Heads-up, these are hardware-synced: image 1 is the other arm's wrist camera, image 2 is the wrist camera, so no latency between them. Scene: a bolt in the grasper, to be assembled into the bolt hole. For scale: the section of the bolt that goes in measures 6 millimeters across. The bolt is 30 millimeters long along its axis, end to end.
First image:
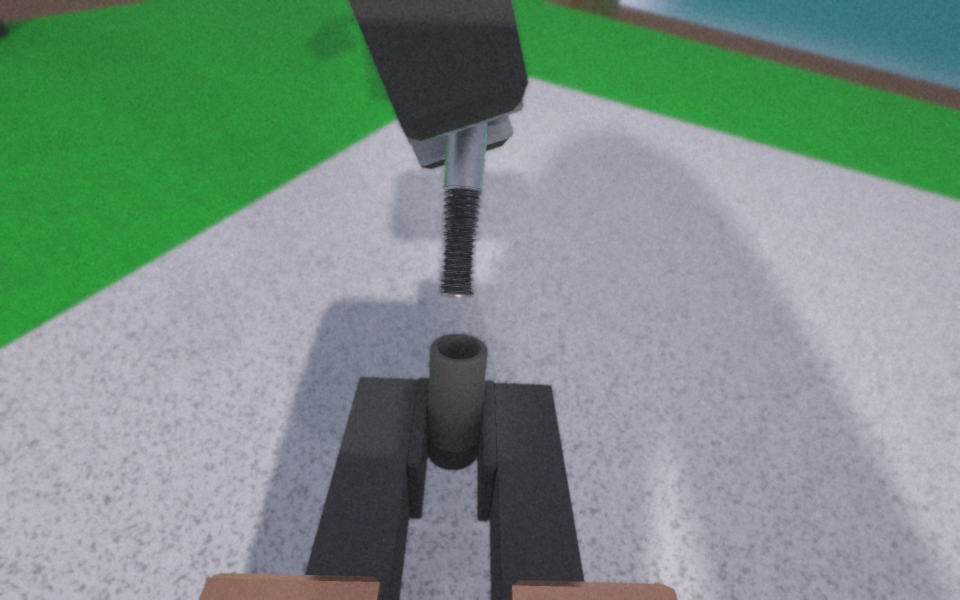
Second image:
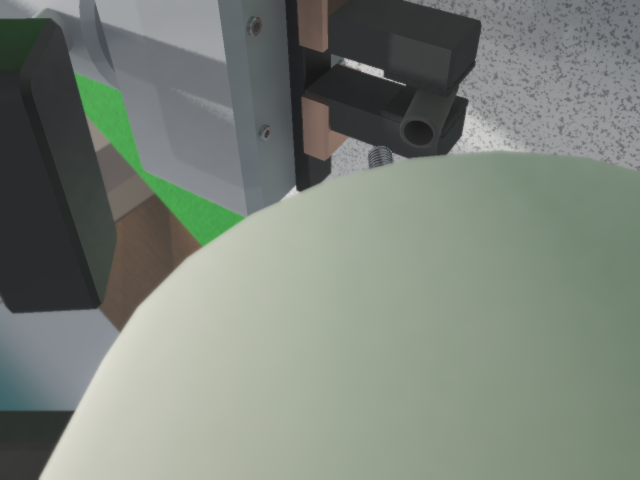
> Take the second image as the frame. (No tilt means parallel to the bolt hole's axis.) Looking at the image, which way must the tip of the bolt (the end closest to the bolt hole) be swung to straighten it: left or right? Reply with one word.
right
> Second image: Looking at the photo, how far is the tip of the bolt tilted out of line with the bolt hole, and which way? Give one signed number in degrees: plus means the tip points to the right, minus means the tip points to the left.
-21°
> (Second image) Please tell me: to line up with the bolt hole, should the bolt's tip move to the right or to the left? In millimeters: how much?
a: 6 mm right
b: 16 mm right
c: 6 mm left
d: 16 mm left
a
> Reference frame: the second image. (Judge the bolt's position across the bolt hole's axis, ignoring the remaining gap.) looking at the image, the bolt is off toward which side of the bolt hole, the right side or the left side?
the left side
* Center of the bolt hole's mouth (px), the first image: (459, 347)
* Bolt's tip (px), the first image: (455, 295)
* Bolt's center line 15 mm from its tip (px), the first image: (462, 193)
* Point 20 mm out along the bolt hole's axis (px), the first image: (465, 236)
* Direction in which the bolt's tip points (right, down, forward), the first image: [-0.07, 0.99, 0.09]
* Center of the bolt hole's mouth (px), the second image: (418, 133)
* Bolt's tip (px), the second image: (380, 154)
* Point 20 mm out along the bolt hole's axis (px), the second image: (395, 182)
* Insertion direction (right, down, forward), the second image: [0.36, -0.68, 0.64]
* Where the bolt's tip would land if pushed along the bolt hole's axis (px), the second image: (395, 124)
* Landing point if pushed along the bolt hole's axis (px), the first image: (451, 367)
